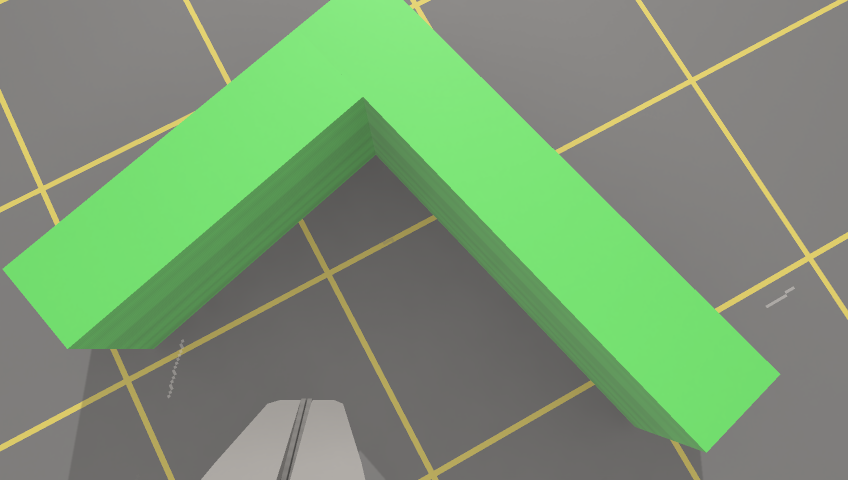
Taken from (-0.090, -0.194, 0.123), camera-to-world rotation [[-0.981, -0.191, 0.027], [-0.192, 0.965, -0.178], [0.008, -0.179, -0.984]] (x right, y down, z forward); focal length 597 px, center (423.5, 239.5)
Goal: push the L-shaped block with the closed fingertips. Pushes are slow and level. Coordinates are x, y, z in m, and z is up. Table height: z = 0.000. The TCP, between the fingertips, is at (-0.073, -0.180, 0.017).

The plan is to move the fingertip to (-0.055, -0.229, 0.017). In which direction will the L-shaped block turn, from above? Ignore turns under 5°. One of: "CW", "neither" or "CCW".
CW
